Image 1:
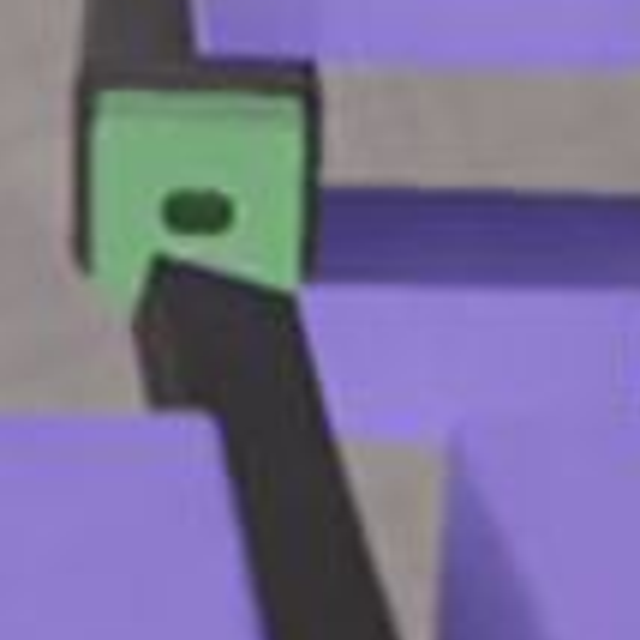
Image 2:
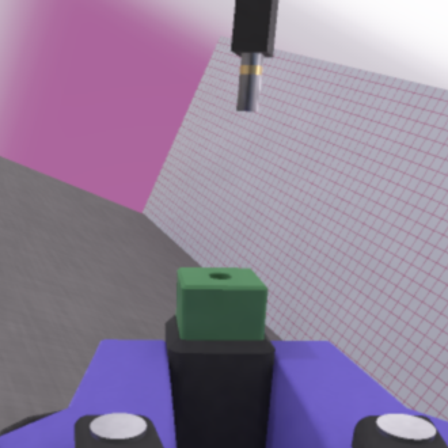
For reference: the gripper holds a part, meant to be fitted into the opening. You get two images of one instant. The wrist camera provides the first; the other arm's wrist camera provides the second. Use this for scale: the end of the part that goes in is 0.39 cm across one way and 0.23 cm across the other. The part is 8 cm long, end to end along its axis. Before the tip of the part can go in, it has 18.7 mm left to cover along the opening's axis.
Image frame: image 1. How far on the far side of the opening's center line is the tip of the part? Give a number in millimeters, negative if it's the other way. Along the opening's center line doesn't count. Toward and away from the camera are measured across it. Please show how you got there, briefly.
Image 1: tip at (205, 277), opening at (197, 213)
Image 2: tip at (247, 111), opening at (220, 275)
Let g be the gap along the axis, d the offset away from image 1's camera, and s the offset to the right in image 1
s ≈ 0.3 mm
In image 1 it looks 3.1 mm out along the axis: 0.27 g + 0.96 d = 3.1
In image 2 it looks 18.4 mm out along the axis: 0.98 g - 0.04 d - 0.19 s = 18.4
Solving: g = 18.8 mm, d = -2.0 mm
=> -2.0

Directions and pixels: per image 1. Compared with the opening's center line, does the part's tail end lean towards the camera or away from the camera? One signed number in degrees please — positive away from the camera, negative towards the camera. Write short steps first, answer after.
If it were straight, the part would be seen about 17° from end-on
It's seen about 16° from end-on
Its tail end leans 17 - 16 = 1° towards the camera, so its tip points away from the camera
=> -1

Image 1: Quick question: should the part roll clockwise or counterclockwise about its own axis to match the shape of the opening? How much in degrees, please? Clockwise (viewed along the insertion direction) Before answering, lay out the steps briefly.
Across its tip, its midline runs from (168, 266) to (241, 287)
Matched to the opening, that would run from (166, 276) to (243, 277)
So it's rolled about 16° clockwise
=> 16° counterclockwise
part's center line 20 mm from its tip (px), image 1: (236, 405)
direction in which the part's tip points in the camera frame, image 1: [-0.07, -0.43, 0.90]
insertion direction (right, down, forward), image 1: [-0.02, -0.45, 0.89]
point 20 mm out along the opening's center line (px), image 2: (229, 98)
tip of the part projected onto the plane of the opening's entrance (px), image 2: (236, 276)
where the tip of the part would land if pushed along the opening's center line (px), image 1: (200, 177)

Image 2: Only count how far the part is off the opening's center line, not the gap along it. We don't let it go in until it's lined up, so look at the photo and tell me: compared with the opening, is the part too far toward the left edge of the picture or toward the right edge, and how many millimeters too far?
Toward the right edge, 2.0 mm

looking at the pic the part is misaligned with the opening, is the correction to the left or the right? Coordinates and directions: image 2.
to the left
